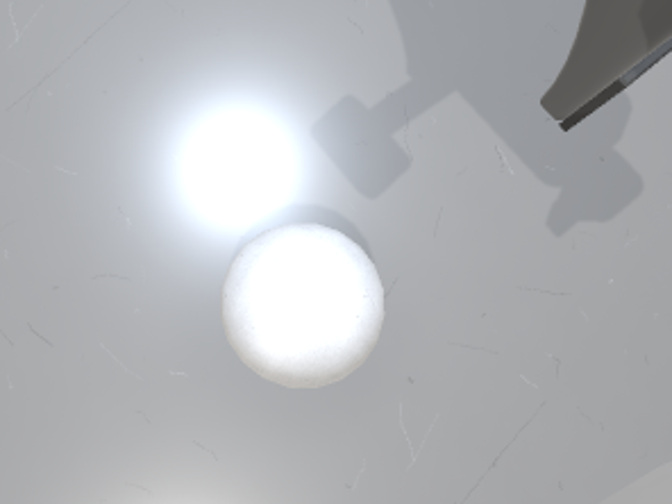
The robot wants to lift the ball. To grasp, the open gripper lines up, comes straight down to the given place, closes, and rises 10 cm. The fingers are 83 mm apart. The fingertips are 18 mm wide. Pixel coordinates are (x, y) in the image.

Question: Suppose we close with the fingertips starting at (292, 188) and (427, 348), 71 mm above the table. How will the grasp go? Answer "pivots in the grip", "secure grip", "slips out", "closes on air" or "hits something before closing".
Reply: closes on air
